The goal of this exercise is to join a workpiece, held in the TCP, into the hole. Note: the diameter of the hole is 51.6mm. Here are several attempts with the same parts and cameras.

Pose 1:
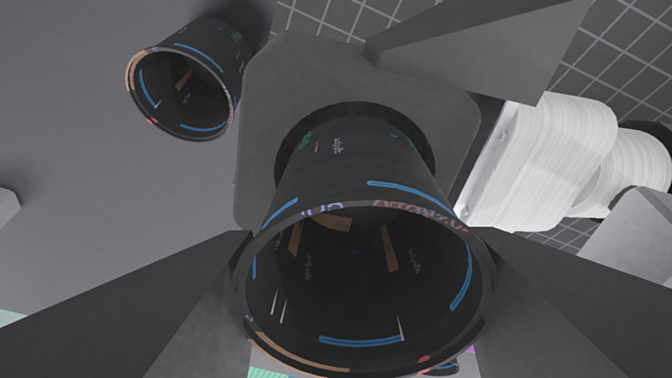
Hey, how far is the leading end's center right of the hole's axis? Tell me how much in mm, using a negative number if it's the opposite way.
0

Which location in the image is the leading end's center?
(354, 180)

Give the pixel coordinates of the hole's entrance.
(354, 179)

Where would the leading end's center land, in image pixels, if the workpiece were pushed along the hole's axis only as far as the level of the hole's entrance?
(354, 179)

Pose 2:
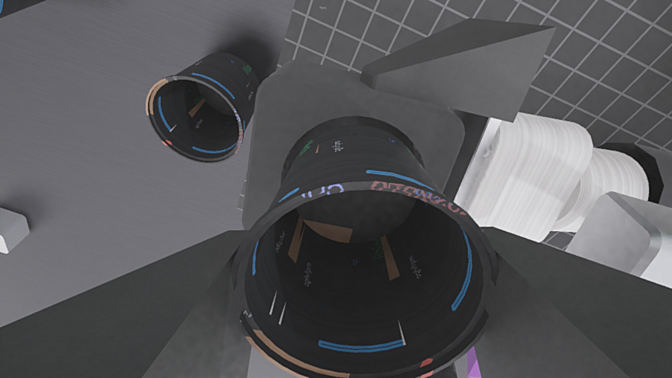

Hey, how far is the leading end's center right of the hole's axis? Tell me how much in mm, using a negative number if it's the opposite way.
0

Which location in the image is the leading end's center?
(354, 189)

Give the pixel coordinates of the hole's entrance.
(353, 187)

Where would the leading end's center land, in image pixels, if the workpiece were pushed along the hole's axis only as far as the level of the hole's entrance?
(353, 177)
